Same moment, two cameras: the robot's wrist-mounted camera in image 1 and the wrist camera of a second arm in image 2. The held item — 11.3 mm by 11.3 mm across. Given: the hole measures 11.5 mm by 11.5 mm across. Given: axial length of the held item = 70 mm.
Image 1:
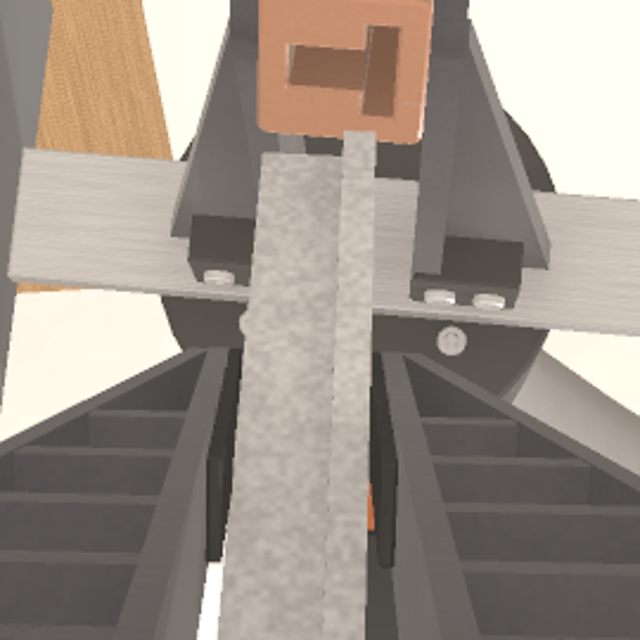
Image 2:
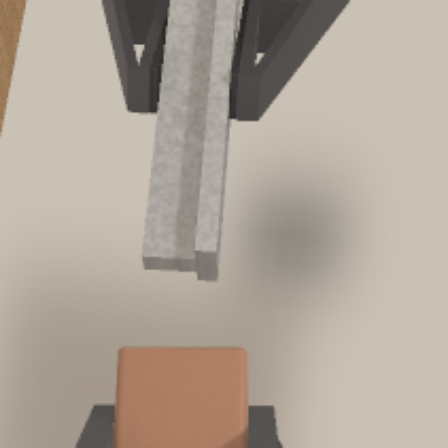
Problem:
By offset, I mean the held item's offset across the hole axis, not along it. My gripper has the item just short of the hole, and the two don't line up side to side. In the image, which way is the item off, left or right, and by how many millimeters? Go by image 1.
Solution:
Left, 0.9 mm
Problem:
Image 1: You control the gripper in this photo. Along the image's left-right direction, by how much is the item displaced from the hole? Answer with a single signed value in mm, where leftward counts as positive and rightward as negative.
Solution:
+0.9 mm
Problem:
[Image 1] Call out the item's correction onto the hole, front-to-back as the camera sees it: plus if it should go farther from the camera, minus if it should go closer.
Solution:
-2.5 mm
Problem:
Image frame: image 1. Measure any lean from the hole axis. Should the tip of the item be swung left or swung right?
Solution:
It should be swung right.
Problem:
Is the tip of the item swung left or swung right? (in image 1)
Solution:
It's swung left.
